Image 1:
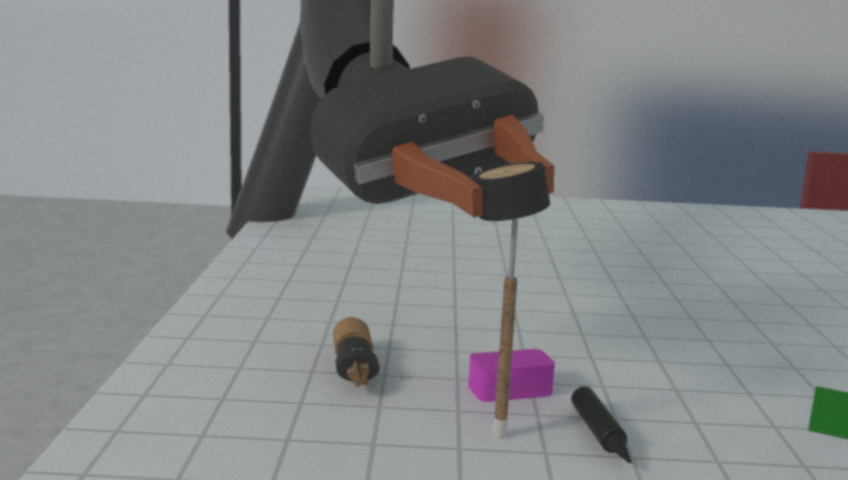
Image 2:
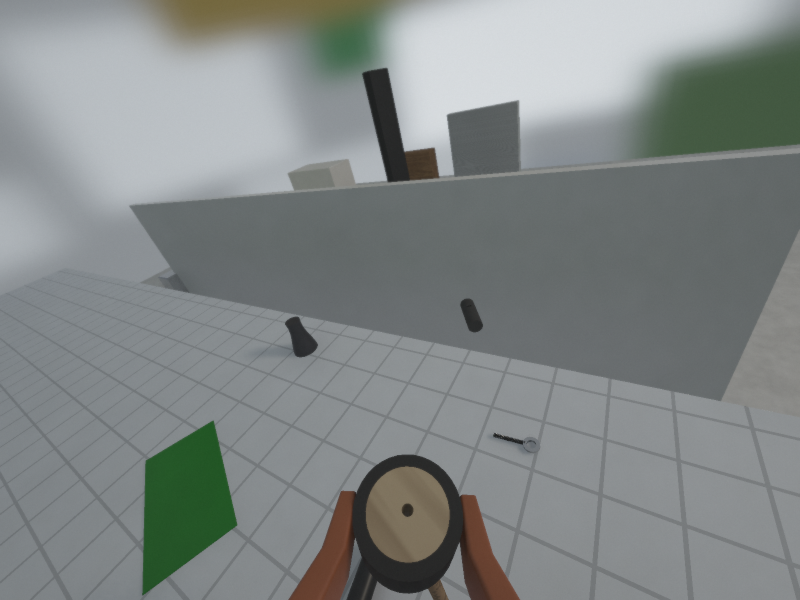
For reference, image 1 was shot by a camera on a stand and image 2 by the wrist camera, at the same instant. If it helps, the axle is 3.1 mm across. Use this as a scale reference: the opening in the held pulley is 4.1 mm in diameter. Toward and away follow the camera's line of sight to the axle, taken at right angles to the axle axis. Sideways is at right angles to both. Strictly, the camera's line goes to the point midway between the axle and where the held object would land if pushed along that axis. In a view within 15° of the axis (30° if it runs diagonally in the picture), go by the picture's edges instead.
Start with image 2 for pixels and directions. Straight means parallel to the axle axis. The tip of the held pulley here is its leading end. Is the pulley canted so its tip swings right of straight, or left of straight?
Left
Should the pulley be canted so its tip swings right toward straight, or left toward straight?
Right
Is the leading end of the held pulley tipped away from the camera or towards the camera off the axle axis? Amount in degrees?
12° away
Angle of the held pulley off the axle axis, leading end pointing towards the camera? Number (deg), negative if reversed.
-12
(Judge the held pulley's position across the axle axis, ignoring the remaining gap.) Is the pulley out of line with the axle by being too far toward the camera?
Yes
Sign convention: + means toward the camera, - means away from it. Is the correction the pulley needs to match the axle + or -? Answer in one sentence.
The correction is -.
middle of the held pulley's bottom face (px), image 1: x=514, y=211
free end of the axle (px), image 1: x=515, y=220
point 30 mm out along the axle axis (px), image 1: x=519, y=163
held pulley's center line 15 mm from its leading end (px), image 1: x=509, y=183
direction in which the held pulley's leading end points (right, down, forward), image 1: [0.20, 0.95, 0.23]
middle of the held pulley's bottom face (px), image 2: x=407, y=528
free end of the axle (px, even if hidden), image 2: x=409, y=530
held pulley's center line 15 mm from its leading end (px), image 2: x=407, y=516
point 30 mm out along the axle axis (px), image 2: x=392, y=492
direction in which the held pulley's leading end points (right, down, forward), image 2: [0.00, 0.76, 0.65]
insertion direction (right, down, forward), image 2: [0.21, 0.82, 0.53]
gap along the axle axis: 5 mm
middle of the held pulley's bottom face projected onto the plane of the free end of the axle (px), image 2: x=409, y=534
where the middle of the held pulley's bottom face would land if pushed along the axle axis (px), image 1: x=514, y=219
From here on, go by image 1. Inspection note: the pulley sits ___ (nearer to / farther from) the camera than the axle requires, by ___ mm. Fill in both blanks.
Farther from, 1 mm
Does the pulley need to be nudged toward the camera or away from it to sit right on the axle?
Toward it
